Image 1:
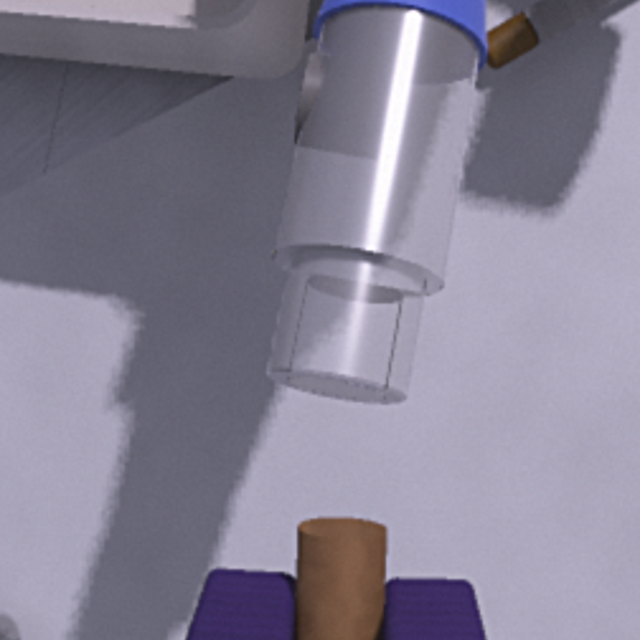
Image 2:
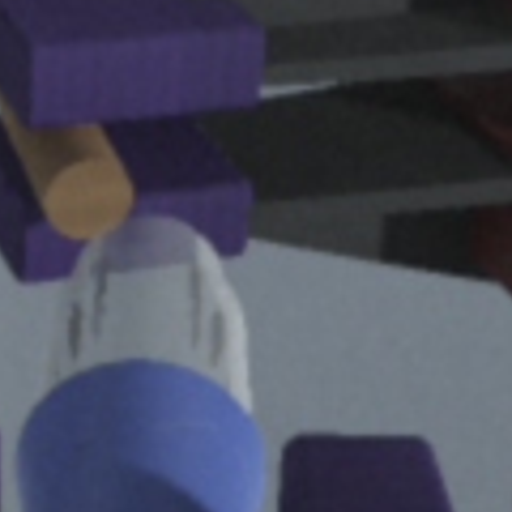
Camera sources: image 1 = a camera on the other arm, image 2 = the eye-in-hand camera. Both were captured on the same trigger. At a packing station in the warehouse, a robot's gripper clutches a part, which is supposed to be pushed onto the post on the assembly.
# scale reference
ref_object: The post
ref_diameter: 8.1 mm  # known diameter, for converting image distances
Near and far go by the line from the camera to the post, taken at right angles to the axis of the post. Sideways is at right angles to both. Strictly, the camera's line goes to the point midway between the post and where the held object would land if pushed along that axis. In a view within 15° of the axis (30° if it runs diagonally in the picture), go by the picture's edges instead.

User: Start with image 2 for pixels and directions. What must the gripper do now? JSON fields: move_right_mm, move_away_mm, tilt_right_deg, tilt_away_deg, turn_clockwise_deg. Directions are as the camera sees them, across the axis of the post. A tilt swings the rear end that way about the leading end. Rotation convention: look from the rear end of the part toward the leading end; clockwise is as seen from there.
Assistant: {"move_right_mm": -1.3, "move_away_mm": -1.9, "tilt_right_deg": 11, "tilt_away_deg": 15, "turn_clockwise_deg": 0}
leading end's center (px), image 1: (336, 388)
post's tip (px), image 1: (342, 527)
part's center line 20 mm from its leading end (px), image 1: (375, 177)
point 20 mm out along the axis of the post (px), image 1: (352, 310)
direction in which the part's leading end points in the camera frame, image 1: [-0.17, 0.90, -0.39]
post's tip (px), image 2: (88, 199)
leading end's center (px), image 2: (148, 281)
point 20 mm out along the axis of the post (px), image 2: (148, 313)
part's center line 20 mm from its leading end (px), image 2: (143, 382)
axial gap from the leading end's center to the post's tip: 13.1 mm
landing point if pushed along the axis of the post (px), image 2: (109, 209)
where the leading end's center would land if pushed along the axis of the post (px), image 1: (329, 532)
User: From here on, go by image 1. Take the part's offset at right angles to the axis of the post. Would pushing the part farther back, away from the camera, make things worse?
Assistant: No
